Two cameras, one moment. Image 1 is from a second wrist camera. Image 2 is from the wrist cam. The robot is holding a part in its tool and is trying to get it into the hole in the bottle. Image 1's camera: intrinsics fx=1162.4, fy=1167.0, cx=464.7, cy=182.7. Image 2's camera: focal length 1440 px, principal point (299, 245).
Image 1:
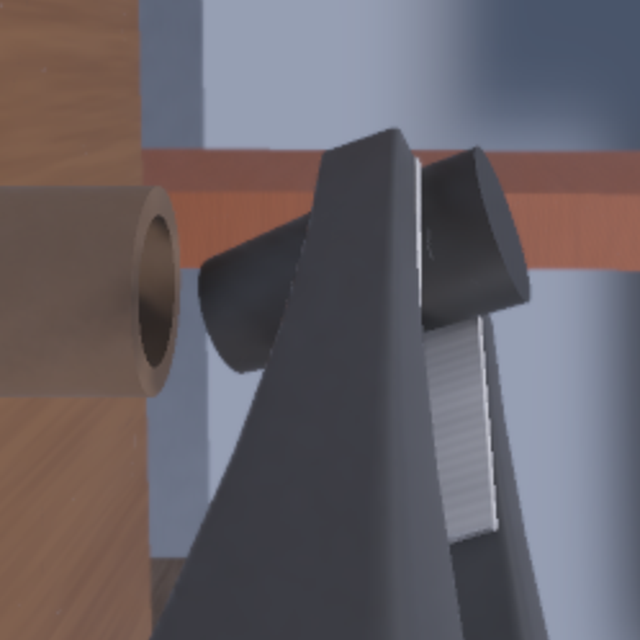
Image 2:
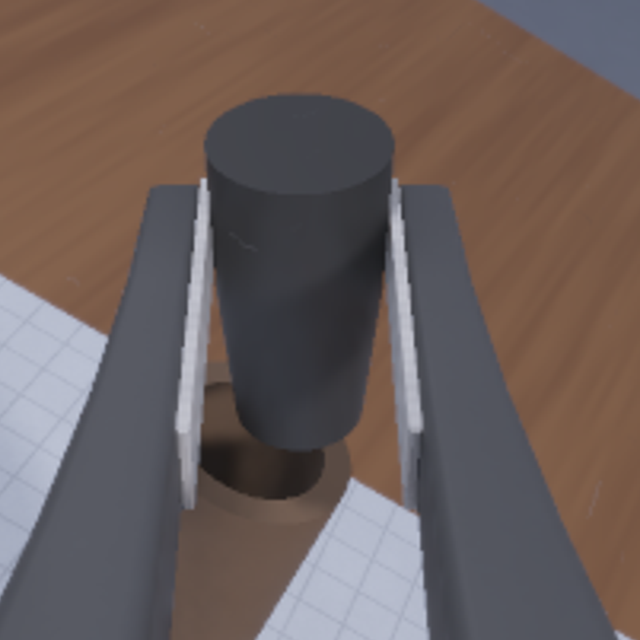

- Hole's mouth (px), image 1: (157, 290)
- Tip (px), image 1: (227, 315)
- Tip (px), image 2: (299, 405)
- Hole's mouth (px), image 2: (253, 438)
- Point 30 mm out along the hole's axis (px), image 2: (366, 225)
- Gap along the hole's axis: 7 mm
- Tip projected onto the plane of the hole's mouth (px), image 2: (272, 453)
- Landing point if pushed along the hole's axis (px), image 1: (157, 315)
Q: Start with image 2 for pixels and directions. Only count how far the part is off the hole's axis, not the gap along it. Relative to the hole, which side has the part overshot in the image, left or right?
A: Right
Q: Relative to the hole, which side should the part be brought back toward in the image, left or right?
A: Left
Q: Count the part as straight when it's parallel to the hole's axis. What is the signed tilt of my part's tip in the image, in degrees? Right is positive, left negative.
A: 21°
